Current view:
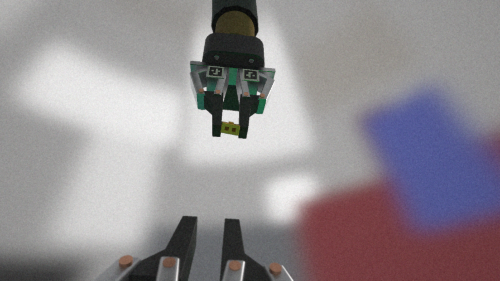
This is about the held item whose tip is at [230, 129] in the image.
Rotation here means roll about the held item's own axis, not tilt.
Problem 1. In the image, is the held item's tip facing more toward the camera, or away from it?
toward

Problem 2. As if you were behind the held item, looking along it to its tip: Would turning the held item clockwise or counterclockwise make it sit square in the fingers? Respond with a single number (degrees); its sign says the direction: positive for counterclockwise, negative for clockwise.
-7
